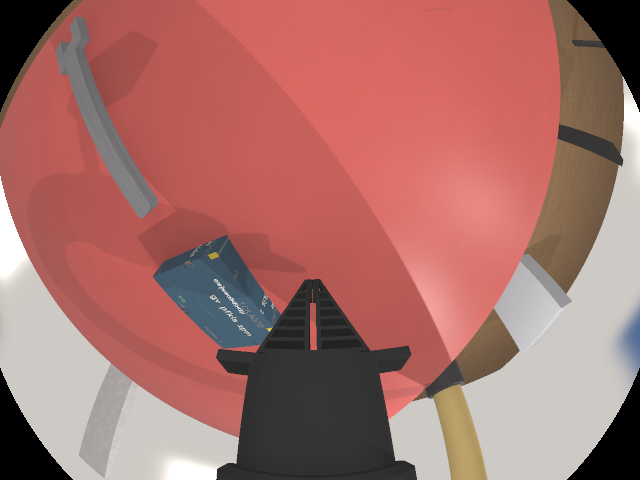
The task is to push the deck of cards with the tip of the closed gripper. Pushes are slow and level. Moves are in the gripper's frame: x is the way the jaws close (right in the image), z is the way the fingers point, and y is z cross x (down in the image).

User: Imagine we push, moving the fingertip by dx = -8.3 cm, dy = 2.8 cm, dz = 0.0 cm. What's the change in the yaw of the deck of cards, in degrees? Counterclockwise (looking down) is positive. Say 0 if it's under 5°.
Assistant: 0
